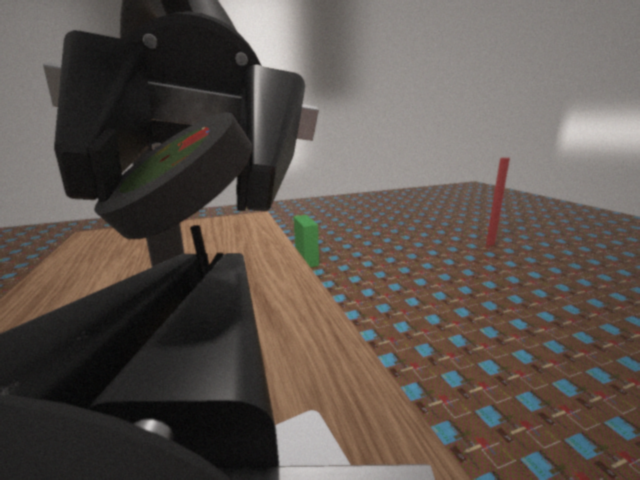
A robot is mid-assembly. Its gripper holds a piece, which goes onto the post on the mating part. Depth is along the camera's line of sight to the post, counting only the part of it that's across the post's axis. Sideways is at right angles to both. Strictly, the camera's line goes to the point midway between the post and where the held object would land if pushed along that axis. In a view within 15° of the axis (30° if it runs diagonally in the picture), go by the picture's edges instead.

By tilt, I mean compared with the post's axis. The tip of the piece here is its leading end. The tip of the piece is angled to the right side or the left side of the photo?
It is angled to the right side.
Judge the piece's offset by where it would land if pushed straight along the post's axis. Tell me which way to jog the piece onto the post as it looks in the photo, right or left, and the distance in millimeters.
Left, 1 millimeter
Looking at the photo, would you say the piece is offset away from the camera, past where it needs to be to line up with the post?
Yes
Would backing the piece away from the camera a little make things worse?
Yes
